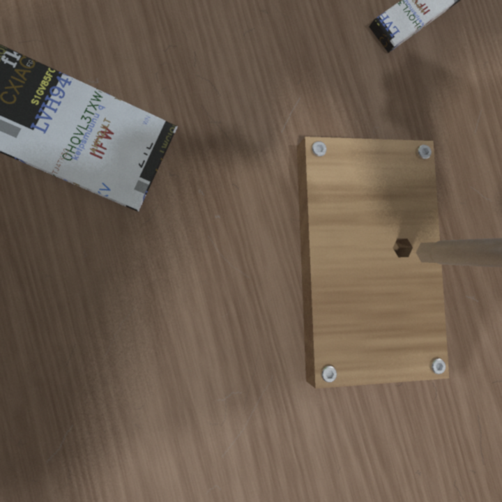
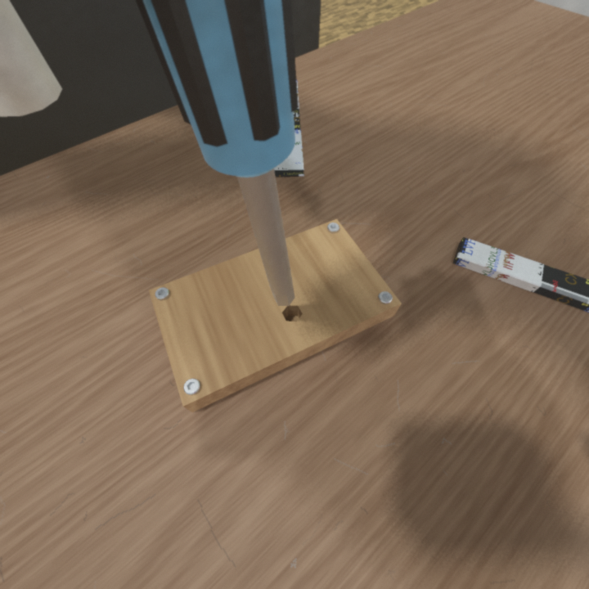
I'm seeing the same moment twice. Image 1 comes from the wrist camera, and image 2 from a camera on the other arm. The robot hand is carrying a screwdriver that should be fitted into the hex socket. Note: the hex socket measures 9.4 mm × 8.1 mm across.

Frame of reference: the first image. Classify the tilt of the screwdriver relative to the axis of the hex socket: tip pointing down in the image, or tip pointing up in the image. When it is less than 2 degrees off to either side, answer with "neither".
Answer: Up
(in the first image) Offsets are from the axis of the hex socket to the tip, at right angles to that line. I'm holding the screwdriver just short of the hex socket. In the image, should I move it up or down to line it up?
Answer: up
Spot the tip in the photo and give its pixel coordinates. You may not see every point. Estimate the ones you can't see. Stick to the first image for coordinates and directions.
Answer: (425, 252)
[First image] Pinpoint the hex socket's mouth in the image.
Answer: (402, 247)
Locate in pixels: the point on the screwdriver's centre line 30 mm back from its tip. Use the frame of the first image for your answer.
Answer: (482, 252)
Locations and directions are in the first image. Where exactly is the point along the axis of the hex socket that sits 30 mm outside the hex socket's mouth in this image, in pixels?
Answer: (448, 240)
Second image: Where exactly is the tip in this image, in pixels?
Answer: (284, 298)
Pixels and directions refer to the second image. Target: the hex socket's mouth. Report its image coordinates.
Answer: (292, 313)
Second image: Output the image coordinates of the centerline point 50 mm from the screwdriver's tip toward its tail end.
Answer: (264, 210)
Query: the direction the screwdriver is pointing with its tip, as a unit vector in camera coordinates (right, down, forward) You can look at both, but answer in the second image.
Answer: [0.08, 0.48, 0.88]
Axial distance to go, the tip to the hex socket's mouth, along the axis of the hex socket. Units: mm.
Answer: 16 mm
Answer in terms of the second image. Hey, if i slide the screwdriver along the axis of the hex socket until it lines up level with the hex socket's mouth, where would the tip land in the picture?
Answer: (285, 315)
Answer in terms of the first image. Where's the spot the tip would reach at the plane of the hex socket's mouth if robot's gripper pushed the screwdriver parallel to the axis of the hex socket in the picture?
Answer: (403, 255)
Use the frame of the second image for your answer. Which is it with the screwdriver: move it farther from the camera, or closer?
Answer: Move it farther from the camera, 1 mm.
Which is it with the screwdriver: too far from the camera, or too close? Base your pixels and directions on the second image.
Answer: Too close to the camera, 1 mm.
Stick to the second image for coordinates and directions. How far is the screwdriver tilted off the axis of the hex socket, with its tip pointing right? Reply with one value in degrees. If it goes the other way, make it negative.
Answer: +4
